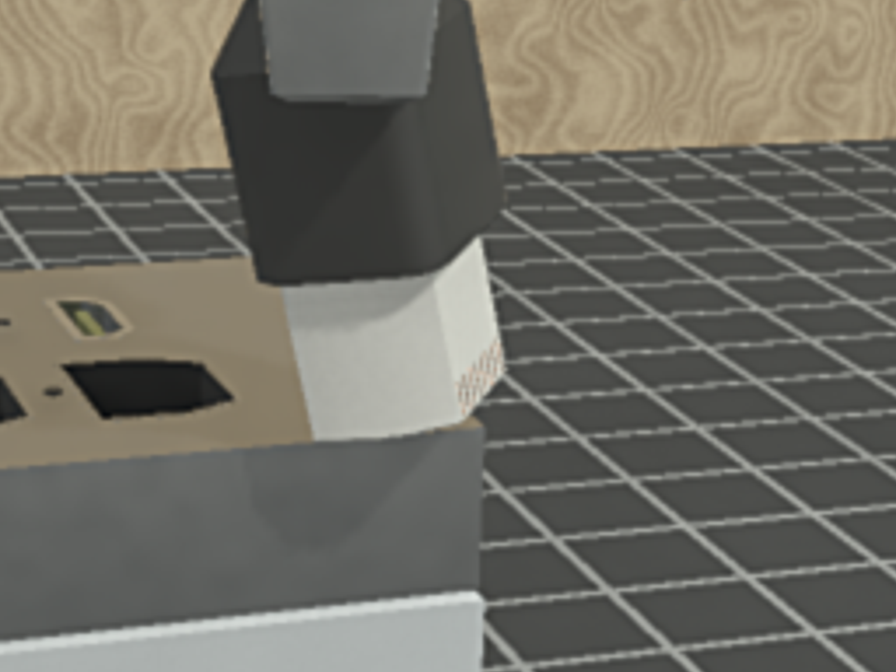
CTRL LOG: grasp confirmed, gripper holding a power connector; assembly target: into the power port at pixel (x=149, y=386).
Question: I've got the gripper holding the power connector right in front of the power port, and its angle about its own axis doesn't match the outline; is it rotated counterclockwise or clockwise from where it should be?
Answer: It's rotated 40° clockwise from where it should be.

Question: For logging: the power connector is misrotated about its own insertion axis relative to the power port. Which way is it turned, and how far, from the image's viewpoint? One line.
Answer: clockwise 40 degrees

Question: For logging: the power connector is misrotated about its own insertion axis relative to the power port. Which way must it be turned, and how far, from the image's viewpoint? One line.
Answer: counterclockwise 40 degrees

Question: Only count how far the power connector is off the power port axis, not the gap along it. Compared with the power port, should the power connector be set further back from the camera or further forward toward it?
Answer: Further back

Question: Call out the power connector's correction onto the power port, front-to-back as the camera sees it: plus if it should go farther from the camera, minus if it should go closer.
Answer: +20 mm

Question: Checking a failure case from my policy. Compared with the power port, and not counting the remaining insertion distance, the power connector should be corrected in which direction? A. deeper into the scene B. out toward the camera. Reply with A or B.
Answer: A

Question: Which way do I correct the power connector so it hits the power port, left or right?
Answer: left

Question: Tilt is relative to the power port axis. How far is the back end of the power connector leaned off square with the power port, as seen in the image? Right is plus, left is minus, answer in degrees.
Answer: -13°

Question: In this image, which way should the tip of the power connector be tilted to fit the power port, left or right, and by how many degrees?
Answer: Left, 13 degrees
